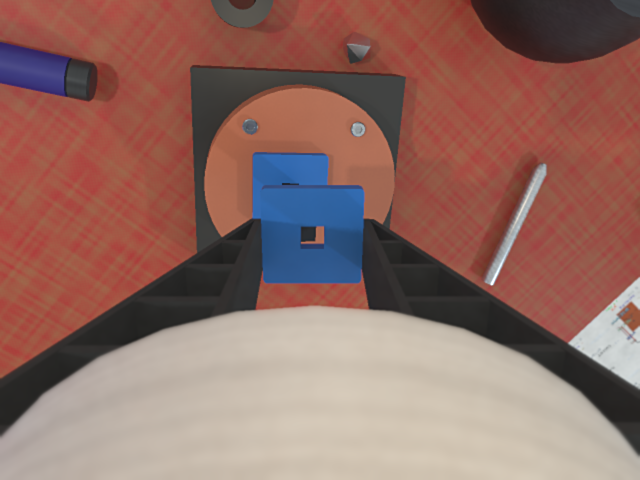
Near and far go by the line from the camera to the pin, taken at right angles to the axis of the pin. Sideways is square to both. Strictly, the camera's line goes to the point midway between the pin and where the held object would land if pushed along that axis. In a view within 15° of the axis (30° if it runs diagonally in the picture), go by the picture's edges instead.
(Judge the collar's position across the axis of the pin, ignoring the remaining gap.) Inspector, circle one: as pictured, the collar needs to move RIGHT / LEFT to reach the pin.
Left
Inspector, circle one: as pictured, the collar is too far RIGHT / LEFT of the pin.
Right
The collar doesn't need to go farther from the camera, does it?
Yes, it does.
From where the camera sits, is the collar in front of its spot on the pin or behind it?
in front
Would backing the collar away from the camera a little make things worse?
No
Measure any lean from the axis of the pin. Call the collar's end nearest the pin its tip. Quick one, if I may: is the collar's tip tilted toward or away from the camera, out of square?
Away
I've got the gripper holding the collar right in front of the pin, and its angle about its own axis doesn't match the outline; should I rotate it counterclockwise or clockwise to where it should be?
Rotate it 2° clockwise.
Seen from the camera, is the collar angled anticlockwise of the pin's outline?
Yes
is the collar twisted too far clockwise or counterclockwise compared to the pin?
counterclockwise
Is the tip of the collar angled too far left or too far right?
Too far right
